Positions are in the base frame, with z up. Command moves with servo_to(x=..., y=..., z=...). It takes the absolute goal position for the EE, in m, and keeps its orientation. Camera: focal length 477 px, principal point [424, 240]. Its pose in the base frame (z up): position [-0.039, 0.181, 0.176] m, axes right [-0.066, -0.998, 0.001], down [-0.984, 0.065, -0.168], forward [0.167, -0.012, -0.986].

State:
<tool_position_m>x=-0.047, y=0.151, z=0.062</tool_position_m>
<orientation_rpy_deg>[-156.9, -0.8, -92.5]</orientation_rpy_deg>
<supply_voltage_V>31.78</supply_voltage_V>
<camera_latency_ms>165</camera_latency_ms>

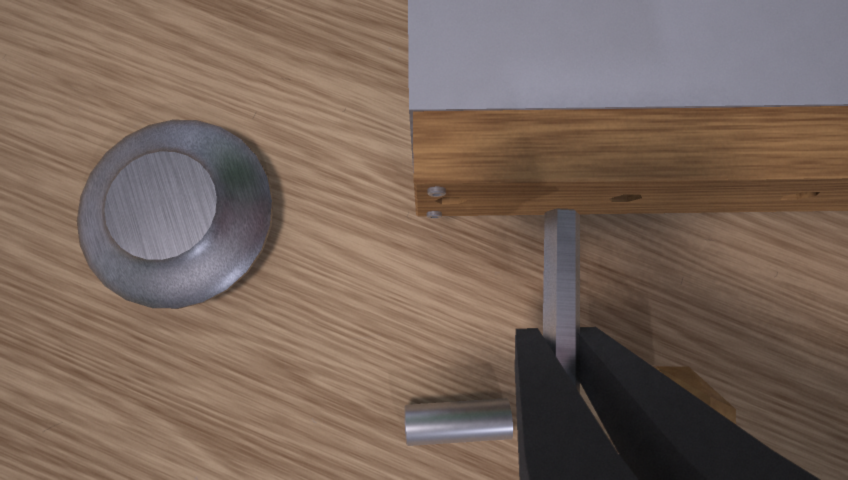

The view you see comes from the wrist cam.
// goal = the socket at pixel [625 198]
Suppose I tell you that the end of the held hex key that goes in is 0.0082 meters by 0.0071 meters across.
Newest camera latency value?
165 ms
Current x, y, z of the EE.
x=-0.047, y=0.151, z=0.062
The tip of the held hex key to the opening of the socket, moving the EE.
servo_to(x=-0.041, y=0.129, z=0.048)
